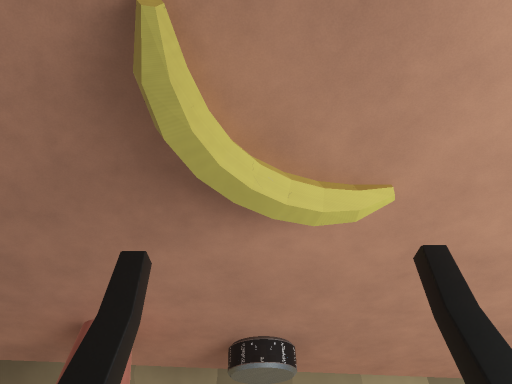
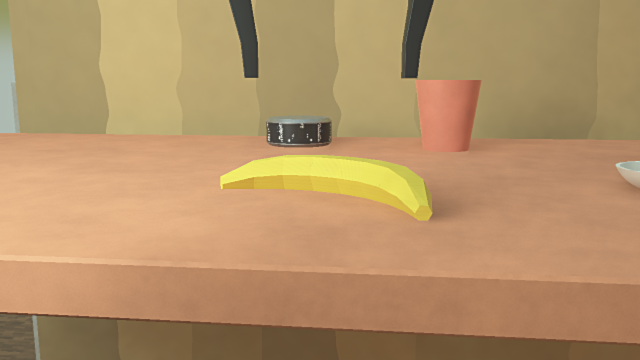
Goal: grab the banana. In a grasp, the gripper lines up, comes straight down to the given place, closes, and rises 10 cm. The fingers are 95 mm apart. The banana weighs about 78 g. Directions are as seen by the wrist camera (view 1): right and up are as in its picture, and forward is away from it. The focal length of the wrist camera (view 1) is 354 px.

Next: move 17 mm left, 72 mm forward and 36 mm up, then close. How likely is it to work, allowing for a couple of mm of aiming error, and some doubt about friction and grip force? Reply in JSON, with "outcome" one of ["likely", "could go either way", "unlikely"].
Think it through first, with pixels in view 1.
Open fingertips: [158, 168] and [328, 165]
Their height above the table: 8 mm
Way in: clear.
The fingers overlap it by 17 mm from their tips.
Width at the pads: 50 mm
Once gripped, the pads press on it about 15° from head-on.
Weight: about 78 g
Center of mass: [255, 166], 8 mm horizontally from the middle of where it's gripped
The pads can hold that.
Answer: {"outcome": "likely"}

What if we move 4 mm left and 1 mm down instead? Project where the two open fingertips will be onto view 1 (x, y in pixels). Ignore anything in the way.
[137, 260] and [404, 255]

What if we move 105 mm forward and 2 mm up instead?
[197, 224] and [343, 221]
